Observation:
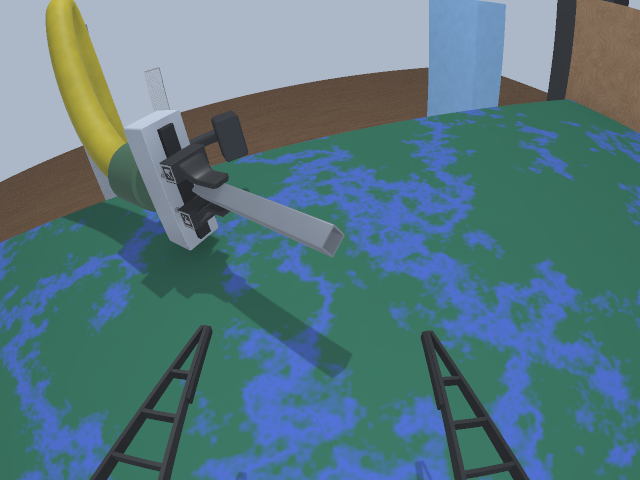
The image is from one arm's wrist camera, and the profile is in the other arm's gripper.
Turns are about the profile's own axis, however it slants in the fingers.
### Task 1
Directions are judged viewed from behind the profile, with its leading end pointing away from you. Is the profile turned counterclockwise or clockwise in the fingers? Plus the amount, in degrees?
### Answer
32 deg clockwise

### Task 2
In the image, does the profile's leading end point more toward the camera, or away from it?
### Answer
Toward

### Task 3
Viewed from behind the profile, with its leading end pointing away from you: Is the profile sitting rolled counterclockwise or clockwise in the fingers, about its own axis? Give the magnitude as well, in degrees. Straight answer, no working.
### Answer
32 deg clockwise
